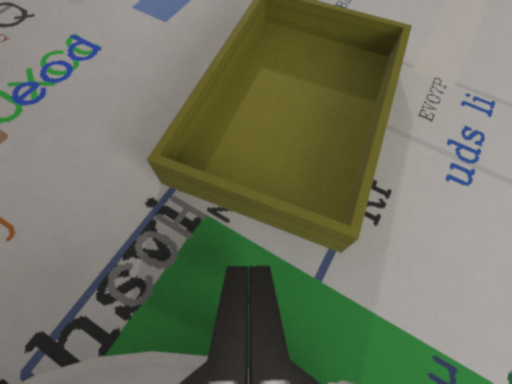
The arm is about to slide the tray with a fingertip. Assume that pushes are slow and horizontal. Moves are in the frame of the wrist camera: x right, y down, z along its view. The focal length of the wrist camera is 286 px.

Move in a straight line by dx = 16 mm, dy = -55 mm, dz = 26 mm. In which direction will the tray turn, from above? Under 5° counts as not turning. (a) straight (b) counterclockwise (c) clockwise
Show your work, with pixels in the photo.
The push goes from (248, 283) to (283, 151).
In the photo, it goes mostly up.
The center of mass is at (294, 104). Projected to the push's height, it's at (296, 95).
The push's line passes through the center of mass.
Pushing up, through the center of mass, slides it with almost no turn.
Answer: a

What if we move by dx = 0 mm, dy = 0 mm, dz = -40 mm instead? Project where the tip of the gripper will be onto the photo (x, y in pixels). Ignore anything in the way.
(244, 335)
